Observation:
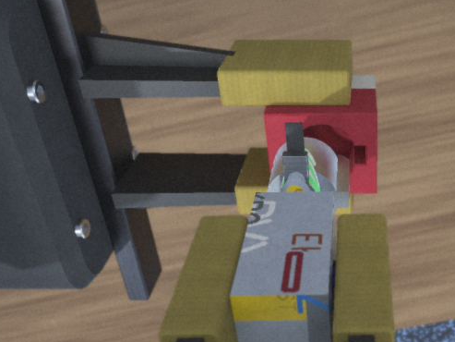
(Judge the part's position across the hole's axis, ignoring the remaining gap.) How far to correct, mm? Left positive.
-3 mm
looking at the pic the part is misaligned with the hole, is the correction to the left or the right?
to the right
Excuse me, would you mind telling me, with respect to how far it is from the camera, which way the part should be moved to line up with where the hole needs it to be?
Farther from the camera
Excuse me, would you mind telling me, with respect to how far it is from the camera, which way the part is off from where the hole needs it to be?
Too near the camera
